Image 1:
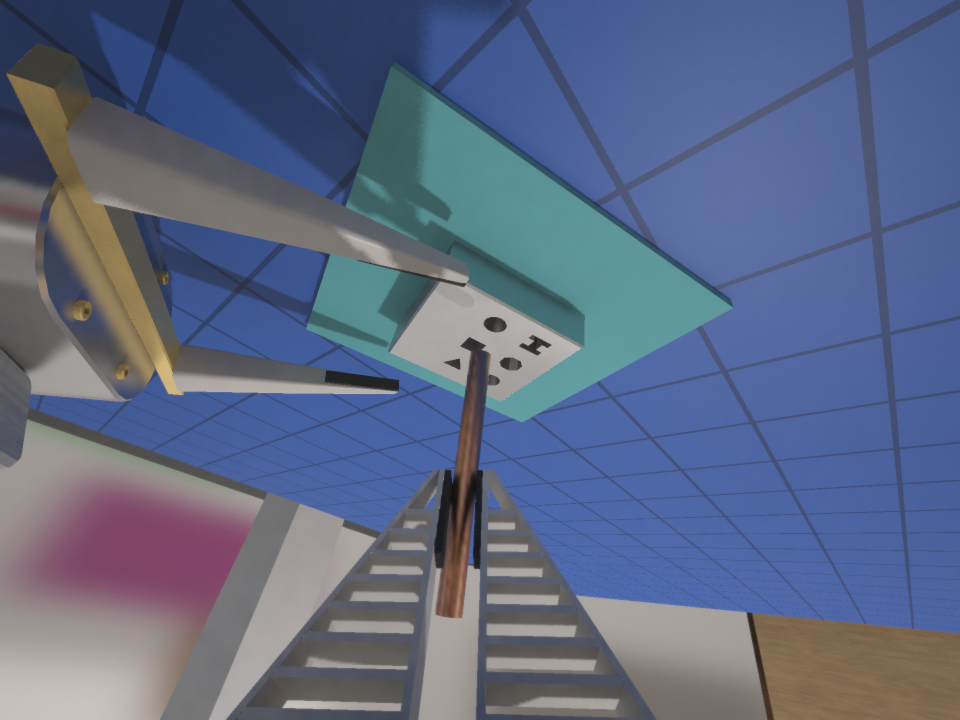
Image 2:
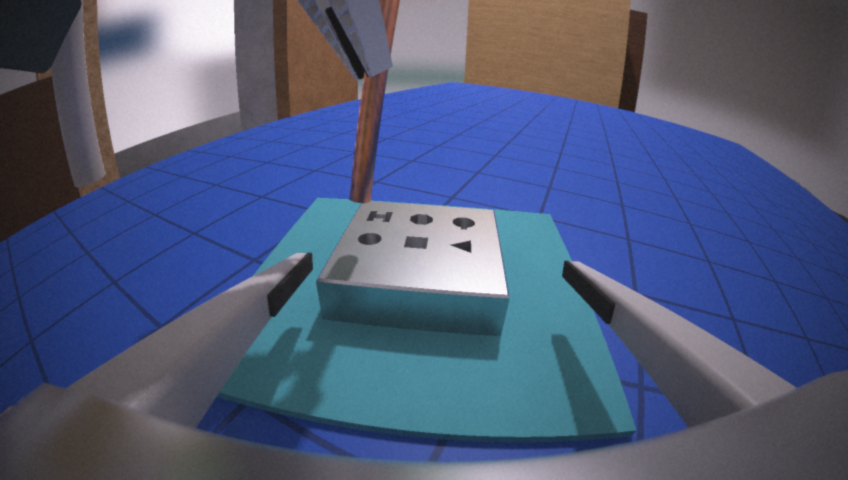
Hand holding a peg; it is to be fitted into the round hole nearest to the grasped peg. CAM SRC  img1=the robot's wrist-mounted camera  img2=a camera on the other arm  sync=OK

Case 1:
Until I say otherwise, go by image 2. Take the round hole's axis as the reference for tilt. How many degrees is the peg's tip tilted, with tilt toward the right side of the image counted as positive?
-8°
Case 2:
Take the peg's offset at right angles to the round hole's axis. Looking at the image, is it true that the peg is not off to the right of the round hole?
Yes
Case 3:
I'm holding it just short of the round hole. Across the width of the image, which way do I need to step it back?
To the right.
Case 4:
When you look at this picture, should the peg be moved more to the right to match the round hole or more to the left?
right
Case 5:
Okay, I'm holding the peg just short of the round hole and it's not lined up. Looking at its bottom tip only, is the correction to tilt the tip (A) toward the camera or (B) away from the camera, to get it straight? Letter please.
B
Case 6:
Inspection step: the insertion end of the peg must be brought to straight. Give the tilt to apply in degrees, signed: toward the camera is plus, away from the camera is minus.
-5°
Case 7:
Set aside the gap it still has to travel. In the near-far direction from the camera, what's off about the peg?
It's too near the camera.
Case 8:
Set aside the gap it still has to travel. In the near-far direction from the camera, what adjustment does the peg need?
Move it farther from the camera.
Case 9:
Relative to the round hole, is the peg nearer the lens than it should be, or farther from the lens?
Nearer
